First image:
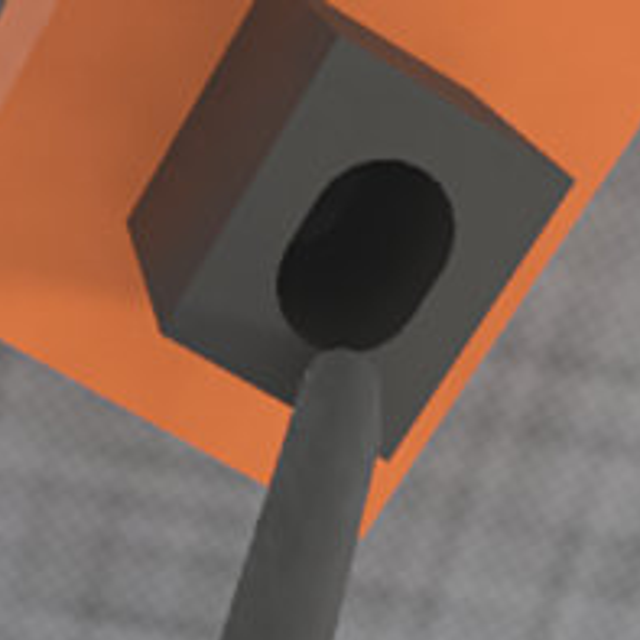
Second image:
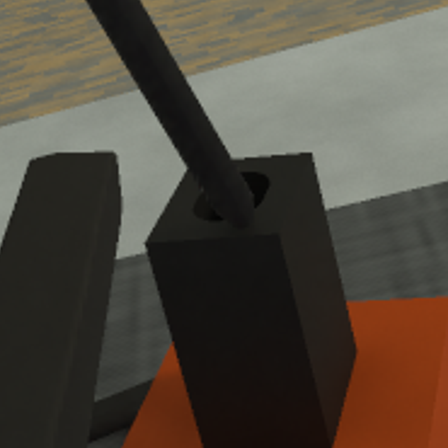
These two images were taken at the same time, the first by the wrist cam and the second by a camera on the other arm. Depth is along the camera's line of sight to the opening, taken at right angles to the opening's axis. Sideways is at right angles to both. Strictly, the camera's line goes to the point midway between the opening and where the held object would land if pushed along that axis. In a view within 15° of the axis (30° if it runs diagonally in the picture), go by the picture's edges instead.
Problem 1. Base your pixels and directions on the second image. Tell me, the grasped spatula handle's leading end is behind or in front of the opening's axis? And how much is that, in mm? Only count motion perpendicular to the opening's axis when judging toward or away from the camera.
9.3 mm in front

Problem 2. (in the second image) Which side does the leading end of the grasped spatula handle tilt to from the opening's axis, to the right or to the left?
Right

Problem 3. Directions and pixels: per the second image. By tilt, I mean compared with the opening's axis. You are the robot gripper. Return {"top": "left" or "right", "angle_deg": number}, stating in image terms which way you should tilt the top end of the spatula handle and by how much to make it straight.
{"top": "right", "angle_deg": 13}

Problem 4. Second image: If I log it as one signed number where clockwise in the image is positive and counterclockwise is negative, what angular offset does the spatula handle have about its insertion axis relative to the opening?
-36°

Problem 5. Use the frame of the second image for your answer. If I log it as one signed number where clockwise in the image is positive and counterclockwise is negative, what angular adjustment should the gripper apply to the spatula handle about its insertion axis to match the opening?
36°

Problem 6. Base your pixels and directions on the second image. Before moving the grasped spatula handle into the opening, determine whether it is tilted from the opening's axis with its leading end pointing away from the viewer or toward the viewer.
Away

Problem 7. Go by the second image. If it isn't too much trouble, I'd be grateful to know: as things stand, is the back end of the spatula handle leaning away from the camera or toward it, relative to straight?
Toward
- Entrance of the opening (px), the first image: [365, 258]
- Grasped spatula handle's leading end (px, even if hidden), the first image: [348, 387]
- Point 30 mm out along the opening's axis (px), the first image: [443, 374]
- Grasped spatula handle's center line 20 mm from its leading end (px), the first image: [315, 506]
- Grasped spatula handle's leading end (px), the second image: [241, 216]
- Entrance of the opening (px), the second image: [231, 195]
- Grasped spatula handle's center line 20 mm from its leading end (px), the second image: [180, 114]
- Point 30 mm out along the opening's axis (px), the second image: [185, 12]
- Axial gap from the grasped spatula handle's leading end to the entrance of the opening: 1.1 mm
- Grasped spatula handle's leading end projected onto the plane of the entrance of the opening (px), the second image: [242, 223]
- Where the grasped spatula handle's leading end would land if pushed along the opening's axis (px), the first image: [346, 383]
